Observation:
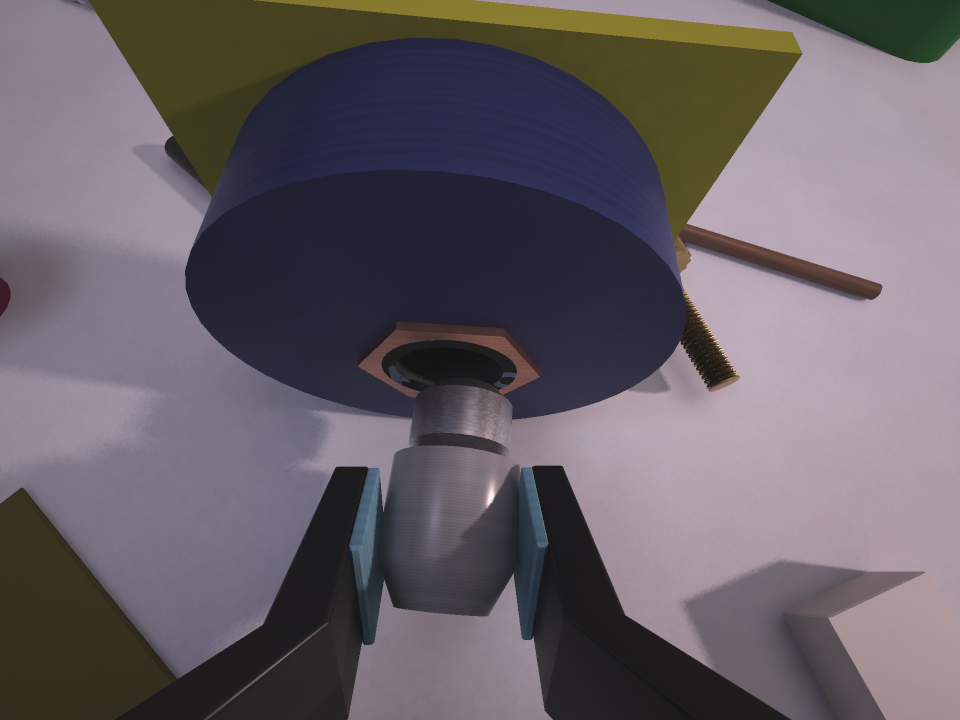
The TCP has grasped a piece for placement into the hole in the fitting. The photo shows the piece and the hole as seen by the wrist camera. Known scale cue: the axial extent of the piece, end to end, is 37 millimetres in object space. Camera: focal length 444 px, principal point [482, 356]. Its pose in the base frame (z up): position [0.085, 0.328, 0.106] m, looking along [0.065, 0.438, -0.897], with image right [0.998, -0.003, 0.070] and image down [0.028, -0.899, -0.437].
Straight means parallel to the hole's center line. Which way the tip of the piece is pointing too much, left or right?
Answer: It points too much to the right.
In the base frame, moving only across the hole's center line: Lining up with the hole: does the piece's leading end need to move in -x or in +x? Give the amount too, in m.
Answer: -x, 0.0031 m
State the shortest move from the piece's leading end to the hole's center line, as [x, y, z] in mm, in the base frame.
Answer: [-3.1, 0.1, 7.9]
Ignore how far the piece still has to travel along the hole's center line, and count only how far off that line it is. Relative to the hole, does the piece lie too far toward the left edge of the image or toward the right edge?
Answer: It lies too far toward the right edge.
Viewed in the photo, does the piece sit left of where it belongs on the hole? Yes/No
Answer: No
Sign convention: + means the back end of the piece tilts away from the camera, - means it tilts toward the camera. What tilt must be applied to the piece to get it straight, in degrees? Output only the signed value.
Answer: +2
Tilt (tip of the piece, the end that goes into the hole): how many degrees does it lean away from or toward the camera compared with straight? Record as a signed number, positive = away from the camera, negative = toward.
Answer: 2°
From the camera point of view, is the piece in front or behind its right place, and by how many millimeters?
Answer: Behind, 7.9 mm
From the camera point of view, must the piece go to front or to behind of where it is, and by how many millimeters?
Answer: To front, 7.9 mm
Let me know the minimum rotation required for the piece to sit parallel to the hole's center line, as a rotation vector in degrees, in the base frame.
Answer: [2, 0, 3]
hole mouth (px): [449, 371]
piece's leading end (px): [465, 391]
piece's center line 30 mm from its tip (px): [446, 564]
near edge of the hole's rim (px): [450, 347]
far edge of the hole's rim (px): [449, 391]
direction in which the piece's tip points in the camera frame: [0.09, -0.88, 0.47]
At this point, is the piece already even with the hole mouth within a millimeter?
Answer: yes
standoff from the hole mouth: 0.0005 m
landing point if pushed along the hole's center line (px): [465, 389]
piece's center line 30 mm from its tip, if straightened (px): [456, 565]
